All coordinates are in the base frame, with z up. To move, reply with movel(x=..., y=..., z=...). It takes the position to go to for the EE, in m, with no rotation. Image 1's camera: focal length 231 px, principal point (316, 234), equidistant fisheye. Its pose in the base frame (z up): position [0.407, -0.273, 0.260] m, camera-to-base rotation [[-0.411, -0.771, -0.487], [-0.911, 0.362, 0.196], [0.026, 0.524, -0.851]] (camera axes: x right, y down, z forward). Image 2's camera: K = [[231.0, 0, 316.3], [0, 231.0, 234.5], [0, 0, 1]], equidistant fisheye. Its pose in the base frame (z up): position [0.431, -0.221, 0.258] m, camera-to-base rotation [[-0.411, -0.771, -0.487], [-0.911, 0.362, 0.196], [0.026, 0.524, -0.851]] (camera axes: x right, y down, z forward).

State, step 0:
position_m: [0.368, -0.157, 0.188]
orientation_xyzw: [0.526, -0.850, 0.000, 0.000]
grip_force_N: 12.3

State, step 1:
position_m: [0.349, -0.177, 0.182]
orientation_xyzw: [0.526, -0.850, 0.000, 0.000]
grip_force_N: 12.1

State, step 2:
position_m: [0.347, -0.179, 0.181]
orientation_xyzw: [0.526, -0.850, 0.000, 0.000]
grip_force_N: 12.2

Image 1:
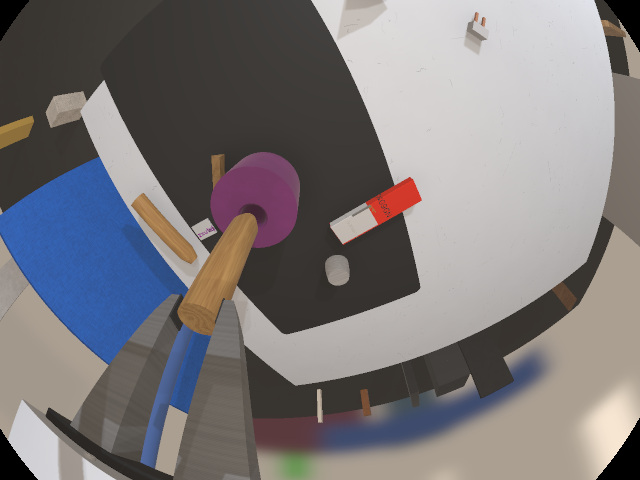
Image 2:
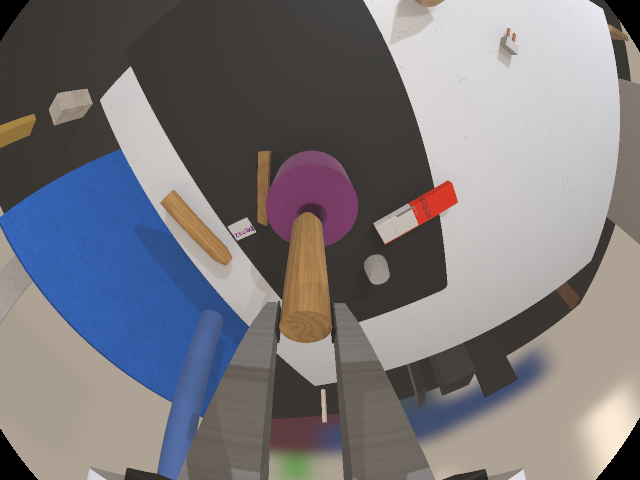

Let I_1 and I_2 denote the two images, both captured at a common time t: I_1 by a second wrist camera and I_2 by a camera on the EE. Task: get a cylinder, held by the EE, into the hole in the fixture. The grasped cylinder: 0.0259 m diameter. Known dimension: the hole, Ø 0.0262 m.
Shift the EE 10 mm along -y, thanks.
movel(x=0.347, y=-0.189, z=0.181)

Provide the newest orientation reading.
[0.526, -0.850, 0.000, 0.000]

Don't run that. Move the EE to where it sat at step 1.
movel(x=0.349, y=-0.177, z=0.182)
